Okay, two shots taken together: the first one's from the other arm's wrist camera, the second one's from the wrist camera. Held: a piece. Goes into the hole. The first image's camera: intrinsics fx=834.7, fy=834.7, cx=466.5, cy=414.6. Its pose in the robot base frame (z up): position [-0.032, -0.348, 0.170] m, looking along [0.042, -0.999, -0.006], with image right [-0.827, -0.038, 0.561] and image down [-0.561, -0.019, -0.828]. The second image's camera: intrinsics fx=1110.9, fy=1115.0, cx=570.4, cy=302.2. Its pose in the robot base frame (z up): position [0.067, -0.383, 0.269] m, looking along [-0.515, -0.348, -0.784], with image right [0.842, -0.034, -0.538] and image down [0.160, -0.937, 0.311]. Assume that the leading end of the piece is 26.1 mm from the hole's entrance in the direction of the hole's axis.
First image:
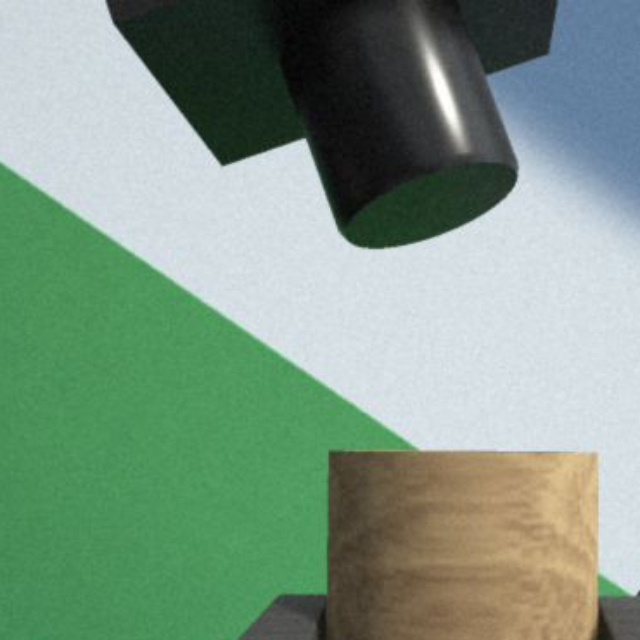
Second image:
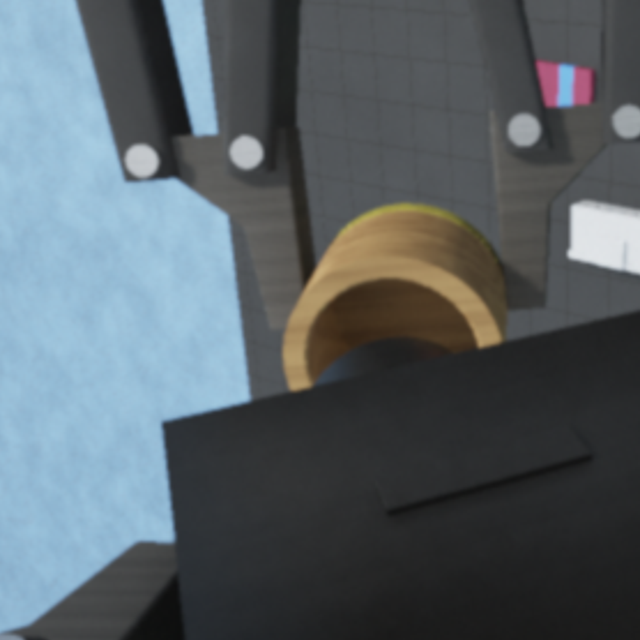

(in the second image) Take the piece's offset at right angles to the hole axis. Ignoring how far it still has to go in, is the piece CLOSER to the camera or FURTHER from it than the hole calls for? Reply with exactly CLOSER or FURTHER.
CLOSER
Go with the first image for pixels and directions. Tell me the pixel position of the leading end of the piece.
(431, 208)
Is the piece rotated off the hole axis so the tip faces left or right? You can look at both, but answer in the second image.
left
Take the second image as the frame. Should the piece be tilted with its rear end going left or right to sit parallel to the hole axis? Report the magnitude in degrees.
19.8° left
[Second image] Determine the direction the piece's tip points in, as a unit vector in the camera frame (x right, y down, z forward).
[-0.37, -0.37, 0.85]
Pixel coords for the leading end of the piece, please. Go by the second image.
(390, 417)
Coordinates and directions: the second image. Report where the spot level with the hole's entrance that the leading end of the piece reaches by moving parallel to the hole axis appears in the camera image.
(415, 327)
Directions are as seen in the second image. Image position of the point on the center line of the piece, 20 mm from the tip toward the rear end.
(437, 511)
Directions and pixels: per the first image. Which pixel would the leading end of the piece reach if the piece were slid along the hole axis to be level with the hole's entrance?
(429, 451)
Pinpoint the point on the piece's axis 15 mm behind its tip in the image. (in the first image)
(386, 83)
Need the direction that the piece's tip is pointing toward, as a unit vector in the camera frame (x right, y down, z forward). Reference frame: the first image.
[0.34, 0.94, -0.09]
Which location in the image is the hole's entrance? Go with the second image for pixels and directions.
(393, 360)
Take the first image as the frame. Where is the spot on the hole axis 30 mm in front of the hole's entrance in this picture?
(465, 186)
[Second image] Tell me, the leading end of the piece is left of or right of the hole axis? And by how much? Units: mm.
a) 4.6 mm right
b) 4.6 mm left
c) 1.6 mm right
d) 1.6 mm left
c
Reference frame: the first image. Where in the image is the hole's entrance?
(463, 451)
